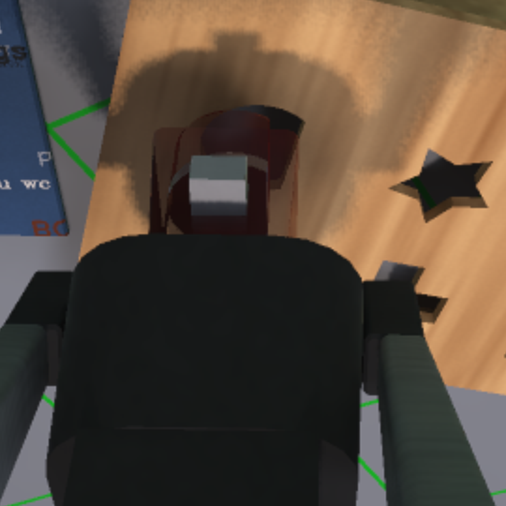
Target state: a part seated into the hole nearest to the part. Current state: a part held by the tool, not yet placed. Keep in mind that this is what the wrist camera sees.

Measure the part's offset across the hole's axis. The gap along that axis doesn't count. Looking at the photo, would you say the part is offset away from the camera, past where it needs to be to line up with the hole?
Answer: No
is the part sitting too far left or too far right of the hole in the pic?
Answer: too far left
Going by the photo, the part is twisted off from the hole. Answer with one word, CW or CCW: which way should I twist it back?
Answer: CW
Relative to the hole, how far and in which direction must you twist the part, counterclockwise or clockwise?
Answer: Twist it 14° clockwise.
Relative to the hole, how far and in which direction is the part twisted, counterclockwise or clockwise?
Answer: It's twisted 14° counterclockwise.
